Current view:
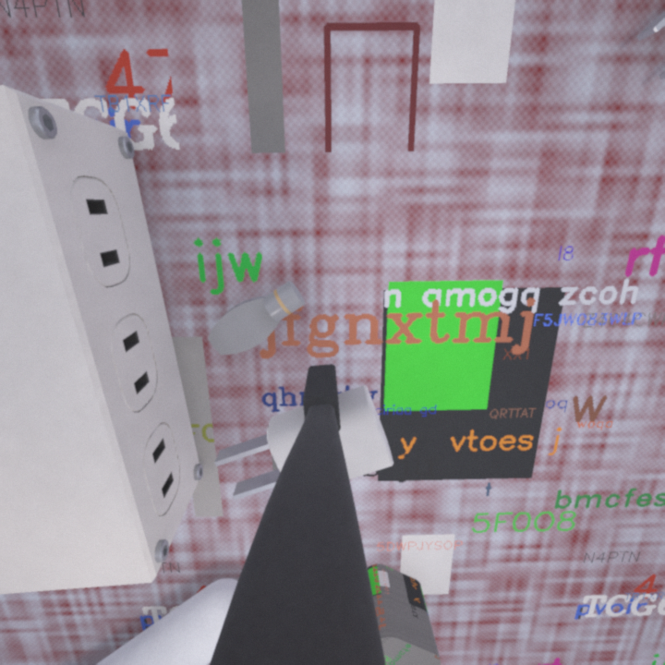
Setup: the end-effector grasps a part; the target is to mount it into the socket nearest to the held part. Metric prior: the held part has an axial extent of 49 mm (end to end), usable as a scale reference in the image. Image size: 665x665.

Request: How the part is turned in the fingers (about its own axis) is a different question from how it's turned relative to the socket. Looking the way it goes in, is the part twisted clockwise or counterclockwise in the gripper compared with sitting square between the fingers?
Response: It's twisted counterclockwise in the gripper.
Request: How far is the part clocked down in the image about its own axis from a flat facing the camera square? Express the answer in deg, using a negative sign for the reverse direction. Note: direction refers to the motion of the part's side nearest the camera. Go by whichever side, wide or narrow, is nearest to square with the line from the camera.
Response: 31
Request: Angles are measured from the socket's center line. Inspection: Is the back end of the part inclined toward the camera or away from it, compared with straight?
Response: The back end is inclined 10° toward the camera.
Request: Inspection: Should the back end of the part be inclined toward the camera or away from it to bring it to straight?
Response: The back end should be inclined 10° away from the camera.
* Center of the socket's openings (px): [163, 467]
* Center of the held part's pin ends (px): [226, 475]
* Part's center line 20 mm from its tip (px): [286, 454]
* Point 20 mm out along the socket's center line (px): [227, 462]
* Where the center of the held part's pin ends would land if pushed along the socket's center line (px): [160, 480]
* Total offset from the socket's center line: 3.9 mm
